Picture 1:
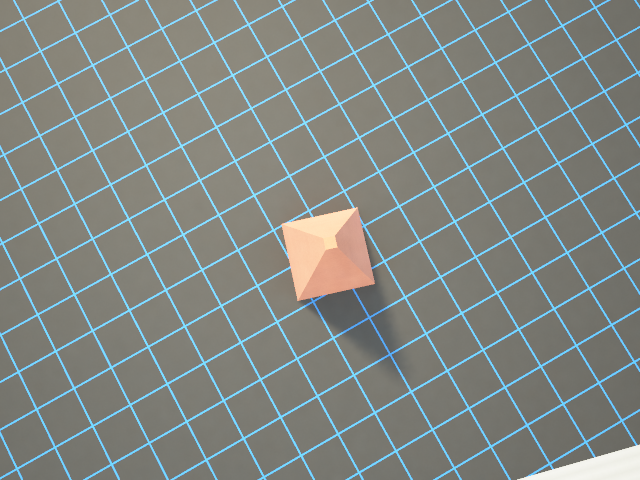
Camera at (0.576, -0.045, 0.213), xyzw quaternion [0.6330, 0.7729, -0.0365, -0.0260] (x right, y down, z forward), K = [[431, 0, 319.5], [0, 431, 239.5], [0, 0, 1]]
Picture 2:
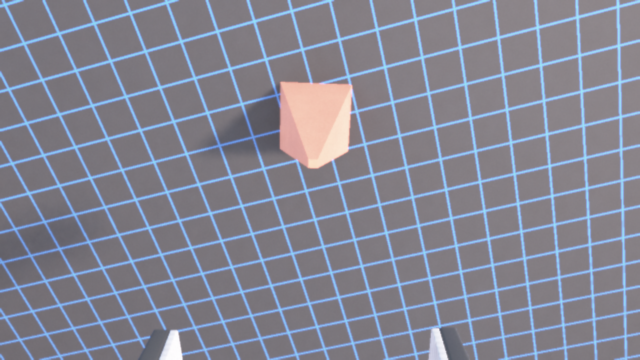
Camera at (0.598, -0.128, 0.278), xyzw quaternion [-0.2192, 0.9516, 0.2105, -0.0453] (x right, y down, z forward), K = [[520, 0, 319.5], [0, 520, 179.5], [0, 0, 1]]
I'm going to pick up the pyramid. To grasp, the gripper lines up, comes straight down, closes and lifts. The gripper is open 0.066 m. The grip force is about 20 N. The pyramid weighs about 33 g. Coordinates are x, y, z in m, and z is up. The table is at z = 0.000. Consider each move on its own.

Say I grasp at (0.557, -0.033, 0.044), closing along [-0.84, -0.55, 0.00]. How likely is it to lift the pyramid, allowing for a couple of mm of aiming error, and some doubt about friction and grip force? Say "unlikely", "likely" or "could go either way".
could go either way

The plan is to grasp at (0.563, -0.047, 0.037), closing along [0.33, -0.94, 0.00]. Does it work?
Yes.

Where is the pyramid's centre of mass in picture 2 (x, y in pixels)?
(314, 128)

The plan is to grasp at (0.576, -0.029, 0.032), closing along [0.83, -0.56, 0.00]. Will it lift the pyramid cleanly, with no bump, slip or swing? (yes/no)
no

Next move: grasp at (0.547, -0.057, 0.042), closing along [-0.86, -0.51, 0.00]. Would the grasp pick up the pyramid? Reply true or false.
true

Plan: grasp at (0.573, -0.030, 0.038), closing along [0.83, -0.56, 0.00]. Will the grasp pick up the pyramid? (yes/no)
no

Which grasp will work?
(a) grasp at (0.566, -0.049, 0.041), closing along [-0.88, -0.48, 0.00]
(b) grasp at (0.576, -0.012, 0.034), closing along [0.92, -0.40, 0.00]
(a)

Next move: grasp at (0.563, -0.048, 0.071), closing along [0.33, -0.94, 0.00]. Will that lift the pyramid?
No

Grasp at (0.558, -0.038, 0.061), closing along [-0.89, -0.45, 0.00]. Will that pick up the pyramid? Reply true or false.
true

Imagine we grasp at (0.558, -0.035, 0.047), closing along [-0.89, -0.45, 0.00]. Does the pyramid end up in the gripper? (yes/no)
yes

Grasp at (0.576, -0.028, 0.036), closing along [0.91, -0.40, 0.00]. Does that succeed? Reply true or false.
false

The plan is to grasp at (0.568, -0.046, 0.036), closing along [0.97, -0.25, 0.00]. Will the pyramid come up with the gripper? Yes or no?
Yes
